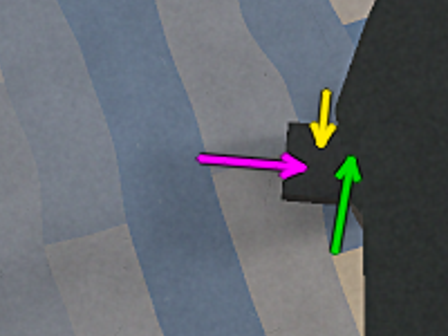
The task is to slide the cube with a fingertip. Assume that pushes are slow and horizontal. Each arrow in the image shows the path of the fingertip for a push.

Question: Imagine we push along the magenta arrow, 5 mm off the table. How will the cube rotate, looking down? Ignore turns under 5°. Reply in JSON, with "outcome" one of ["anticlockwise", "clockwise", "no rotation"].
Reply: {"outcome": "no rotation"}
